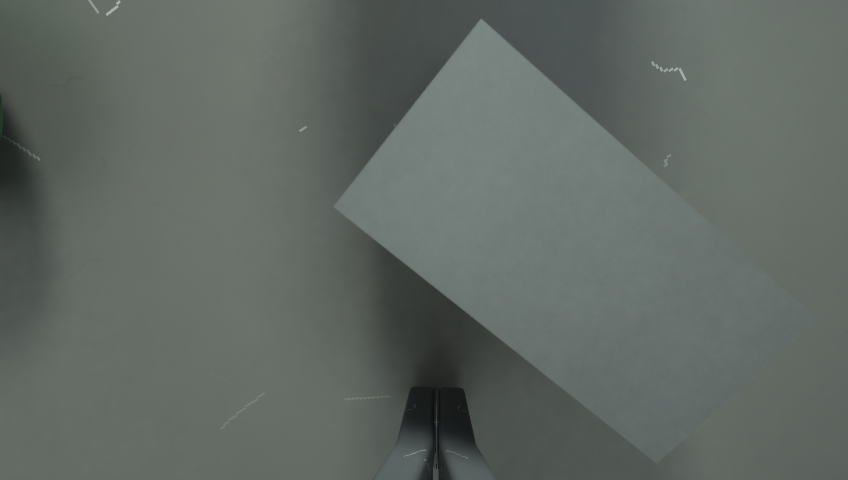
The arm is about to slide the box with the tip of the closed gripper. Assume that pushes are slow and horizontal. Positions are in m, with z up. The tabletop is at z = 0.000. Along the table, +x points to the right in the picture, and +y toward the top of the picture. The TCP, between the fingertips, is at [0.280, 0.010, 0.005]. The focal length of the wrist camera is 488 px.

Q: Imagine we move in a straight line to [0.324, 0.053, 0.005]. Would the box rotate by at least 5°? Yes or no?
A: Yes
